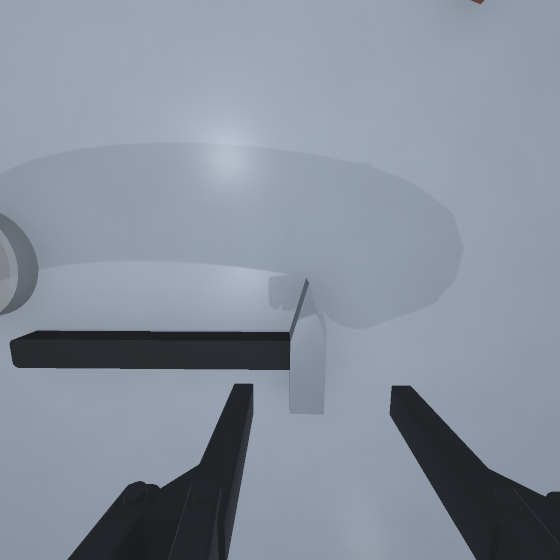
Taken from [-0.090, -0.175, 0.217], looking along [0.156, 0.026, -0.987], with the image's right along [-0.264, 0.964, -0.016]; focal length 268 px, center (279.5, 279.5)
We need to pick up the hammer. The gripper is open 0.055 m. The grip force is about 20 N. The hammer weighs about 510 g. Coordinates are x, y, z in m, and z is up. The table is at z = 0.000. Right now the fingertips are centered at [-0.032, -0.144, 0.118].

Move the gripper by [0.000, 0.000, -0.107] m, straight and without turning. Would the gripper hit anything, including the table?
No

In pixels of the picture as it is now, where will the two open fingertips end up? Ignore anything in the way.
[268, 319] and [337, 319]

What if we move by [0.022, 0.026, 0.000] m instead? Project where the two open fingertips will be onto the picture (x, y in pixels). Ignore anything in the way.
[300, 460] and [432, 463]

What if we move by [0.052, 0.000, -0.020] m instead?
[232, 466] and [341, 468]

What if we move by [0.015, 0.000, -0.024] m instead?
[251, 396] and [361, 397]

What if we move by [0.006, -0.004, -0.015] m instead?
[246, 387] and [365, 389]
